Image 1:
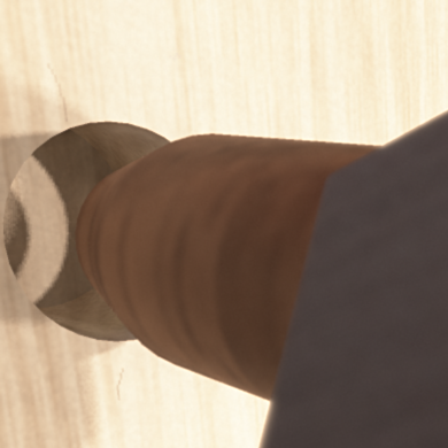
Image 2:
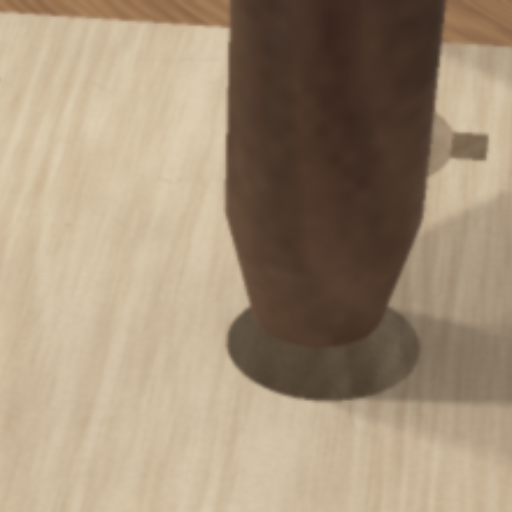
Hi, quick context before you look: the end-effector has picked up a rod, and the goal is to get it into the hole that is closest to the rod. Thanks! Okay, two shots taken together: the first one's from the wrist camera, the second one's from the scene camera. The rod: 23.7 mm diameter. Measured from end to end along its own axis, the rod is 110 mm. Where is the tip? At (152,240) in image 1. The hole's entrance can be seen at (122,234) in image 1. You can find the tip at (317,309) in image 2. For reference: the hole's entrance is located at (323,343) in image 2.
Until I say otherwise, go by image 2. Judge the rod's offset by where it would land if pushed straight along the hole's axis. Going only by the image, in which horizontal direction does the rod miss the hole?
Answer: Leftward

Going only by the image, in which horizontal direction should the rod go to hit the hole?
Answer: Rightward
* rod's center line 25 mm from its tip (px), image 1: (284,270)
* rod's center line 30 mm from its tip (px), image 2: (331,86)
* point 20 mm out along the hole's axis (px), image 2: (332,202)
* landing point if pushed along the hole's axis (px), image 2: (315,341)
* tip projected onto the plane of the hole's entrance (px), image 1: (131,236)
